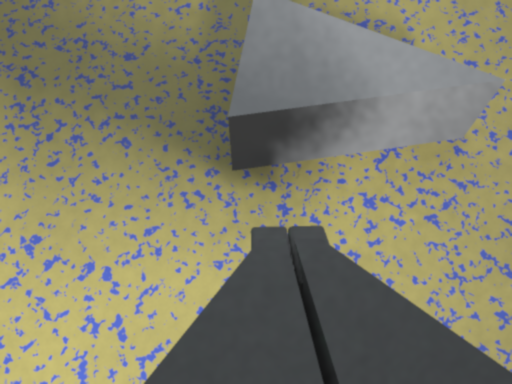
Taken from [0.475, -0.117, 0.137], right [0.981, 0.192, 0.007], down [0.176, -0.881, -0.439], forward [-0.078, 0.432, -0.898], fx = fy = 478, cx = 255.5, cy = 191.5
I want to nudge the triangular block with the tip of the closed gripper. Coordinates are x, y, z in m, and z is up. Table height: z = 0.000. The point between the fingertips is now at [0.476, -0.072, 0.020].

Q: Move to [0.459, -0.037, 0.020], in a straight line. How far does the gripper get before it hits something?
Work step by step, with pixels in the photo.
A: Path of the gripper's tip: [287, 239] to [251, 119]
Height above the table: 0.020 m to 0.020 m
After 0.030 m, a finger hits the triangular block at [229, 132].
Answer: About 0.030 m
